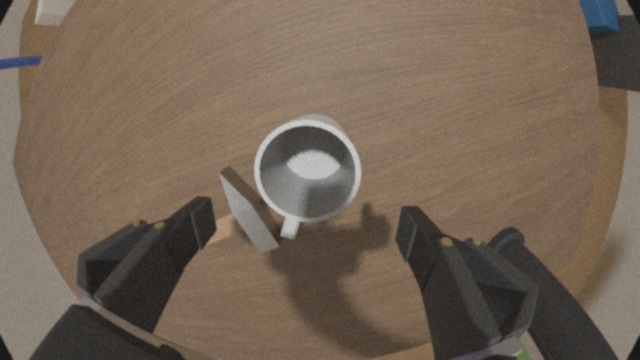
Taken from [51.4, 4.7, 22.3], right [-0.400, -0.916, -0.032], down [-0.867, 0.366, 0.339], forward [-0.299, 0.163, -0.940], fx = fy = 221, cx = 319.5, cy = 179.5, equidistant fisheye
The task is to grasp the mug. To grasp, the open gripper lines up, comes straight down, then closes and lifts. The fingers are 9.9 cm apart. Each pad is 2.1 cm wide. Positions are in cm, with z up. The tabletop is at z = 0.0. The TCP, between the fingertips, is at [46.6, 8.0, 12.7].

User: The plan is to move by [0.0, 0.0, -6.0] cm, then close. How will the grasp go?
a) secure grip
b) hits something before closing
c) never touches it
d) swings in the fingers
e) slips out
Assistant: a

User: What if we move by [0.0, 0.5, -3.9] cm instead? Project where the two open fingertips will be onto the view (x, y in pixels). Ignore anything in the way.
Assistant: [233, 190] and [375, 196]

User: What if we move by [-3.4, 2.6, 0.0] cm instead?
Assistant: [215, 268] and [369, 281]

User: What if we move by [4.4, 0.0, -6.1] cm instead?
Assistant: [223, 128] and [355, 129]

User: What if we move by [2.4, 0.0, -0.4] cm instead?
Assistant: [196, 174] and [384, 181]

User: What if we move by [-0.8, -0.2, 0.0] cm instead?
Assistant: [224, 224] and [405, 232]

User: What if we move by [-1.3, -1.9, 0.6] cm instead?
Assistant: [250, 230] and [438, 234]

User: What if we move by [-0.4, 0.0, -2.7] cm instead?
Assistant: [235, 200] and [388, 207]
